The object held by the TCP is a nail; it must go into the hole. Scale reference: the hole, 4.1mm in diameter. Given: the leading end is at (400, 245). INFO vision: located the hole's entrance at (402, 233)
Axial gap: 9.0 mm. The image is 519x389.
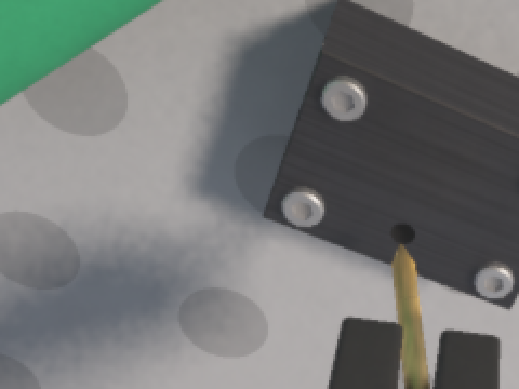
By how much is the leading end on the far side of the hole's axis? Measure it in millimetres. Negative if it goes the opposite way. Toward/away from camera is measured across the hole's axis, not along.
-3.7
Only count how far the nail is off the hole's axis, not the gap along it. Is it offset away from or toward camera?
Toward
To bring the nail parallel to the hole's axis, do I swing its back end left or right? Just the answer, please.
left
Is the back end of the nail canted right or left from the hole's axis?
right
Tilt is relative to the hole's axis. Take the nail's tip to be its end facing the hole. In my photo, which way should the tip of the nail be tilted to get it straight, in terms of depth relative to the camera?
Away from the camera
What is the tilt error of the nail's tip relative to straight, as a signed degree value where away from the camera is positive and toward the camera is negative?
-2°
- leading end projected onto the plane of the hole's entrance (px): (405, 215)
